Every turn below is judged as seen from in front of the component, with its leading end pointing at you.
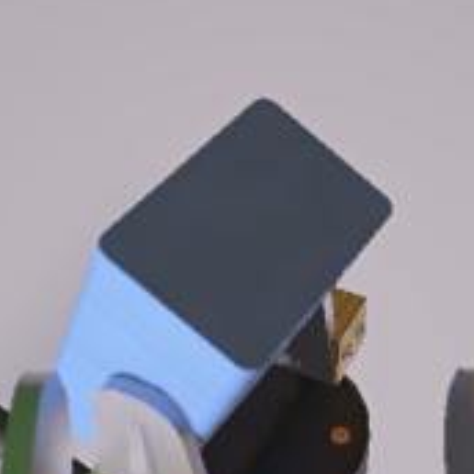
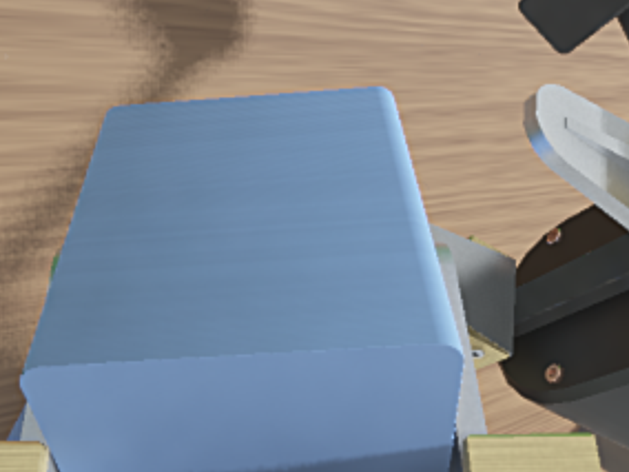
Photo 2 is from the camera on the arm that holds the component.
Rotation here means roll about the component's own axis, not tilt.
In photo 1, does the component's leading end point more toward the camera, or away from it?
Toward
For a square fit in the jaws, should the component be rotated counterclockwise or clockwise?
Counterclockwise
